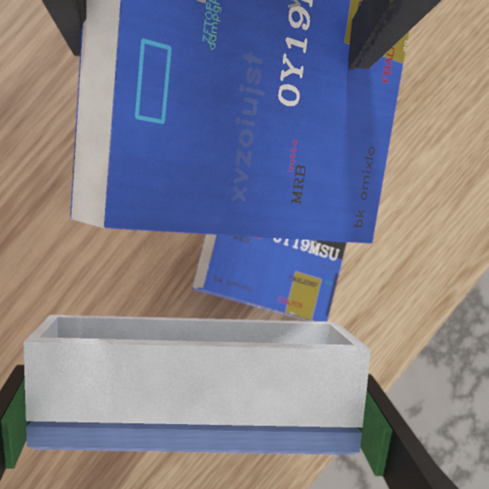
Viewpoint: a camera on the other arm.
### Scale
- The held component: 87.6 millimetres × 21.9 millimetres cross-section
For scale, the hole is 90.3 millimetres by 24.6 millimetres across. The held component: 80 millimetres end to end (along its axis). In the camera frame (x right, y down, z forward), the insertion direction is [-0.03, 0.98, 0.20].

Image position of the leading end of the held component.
(236, 232)
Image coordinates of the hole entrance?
(196, 330)
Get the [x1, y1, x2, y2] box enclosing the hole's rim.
[39, 317, 354, 345]
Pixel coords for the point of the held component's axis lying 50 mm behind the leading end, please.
(259, 38)
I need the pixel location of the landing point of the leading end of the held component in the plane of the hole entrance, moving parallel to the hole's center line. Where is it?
(230, 341)
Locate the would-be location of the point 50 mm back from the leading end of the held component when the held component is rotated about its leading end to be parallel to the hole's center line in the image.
(246, 37)
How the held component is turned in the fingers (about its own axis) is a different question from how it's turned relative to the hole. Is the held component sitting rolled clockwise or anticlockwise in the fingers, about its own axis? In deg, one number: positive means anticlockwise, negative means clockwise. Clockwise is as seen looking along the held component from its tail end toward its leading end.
+30
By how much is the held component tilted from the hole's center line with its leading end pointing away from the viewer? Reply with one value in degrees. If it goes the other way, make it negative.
0
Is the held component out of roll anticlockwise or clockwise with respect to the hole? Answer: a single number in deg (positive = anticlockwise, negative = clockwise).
+31
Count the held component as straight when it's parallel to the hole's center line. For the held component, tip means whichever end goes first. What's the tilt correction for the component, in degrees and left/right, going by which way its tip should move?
4° right
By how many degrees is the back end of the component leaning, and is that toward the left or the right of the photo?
4°, toward the right.
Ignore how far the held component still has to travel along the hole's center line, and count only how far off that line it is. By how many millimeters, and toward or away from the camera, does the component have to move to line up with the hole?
10.8 mm away from the camera.
